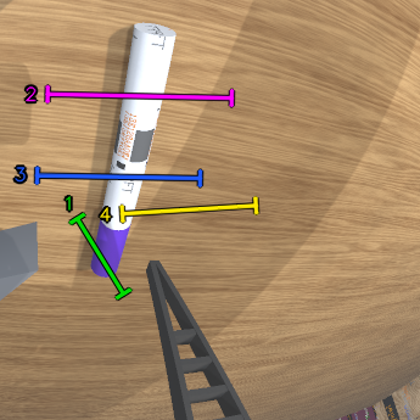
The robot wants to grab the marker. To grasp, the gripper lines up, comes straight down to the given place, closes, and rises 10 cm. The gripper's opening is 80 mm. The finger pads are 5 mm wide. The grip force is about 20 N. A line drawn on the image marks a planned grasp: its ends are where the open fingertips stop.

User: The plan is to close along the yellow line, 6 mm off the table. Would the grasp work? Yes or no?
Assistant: No
